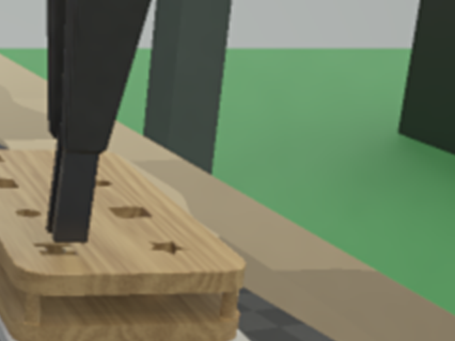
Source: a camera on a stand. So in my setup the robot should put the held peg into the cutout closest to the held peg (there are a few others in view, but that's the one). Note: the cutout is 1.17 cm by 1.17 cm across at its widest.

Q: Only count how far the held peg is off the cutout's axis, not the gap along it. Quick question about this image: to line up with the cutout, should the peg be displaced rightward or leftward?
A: It should be displaced leftward.
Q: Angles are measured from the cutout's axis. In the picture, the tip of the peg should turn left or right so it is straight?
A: right
